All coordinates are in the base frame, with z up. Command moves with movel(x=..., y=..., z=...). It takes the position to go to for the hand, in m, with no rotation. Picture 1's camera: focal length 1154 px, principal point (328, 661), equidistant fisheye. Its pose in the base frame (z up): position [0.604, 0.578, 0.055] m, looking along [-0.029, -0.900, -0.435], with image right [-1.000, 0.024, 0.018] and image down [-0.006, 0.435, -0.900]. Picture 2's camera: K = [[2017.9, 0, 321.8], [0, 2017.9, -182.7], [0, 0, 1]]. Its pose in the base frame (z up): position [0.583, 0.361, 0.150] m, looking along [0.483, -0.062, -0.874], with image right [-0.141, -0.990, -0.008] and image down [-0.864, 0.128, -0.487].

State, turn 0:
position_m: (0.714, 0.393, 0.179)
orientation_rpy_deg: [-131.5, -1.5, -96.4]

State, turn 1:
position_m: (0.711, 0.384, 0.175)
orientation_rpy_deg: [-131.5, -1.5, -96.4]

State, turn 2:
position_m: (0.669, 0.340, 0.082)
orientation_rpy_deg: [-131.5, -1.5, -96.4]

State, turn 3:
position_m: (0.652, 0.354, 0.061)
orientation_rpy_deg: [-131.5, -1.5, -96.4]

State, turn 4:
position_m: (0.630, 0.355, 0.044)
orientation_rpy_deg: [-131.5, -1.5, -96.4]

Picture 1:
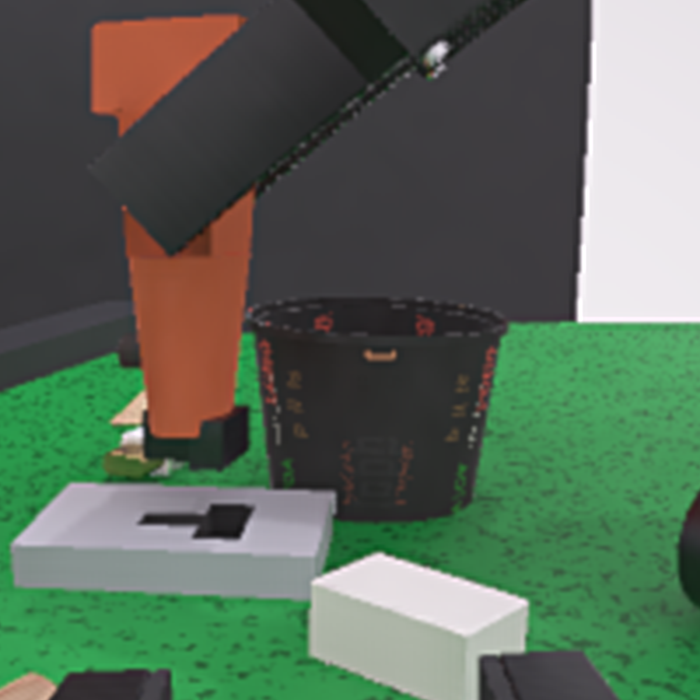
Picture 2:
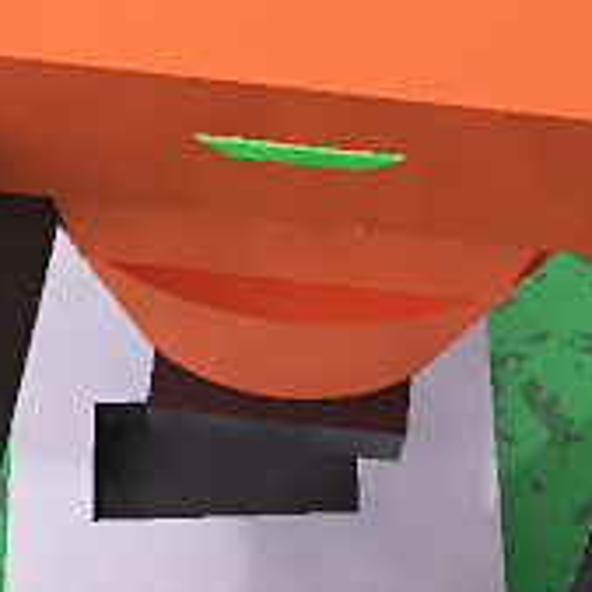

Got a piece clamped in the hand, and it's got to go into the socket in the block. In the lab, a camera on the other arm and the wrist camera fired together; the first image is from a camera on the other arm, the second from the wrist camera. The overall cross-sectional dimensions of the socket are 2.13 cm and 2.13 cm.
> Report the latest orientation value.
[-131.5, -1.5, -96.4]
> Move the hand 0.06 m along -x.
movel(x=0.570, y=0.355, z=0.044)
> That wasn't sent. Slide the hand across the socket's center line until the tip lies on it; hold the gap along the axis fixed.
movel(x=0.629, y=0.361, z=0.044)
